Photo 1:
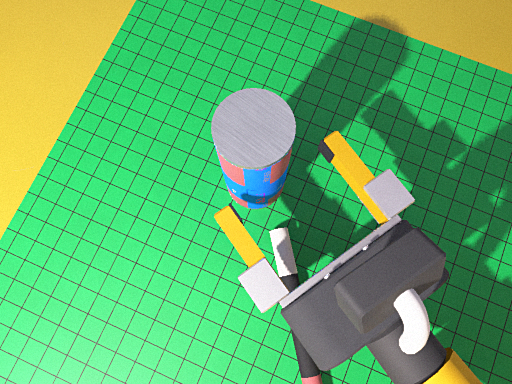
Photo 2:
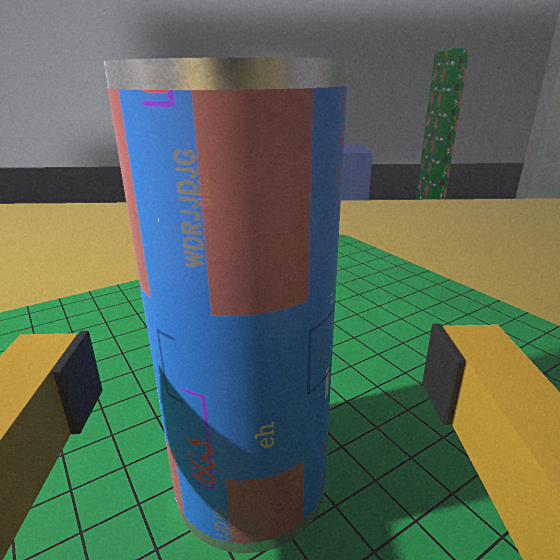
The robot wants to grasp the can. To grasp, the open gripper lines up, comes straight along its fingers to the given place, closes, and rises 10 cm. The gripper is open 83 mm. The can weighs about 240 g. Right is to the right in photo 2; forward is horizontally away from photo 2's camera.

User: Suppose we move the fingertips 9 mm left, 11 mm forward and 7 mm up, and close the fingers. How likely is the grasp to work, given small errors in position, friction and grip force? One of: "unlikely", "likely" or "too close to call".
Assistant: too close to call

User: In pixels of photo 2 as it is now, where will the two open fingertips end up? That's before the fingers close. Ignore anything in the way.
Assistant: (74, 314) and (383, 308)

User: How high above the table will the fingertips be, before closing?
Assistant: 74 mm

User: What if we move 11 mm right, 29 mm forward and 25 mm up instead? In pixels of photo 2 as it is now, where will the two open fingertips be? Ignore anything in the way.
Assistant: (156, 226) and (445, 222)

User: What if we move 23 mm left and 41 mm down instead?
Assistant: (43, 477) and (327, 469)
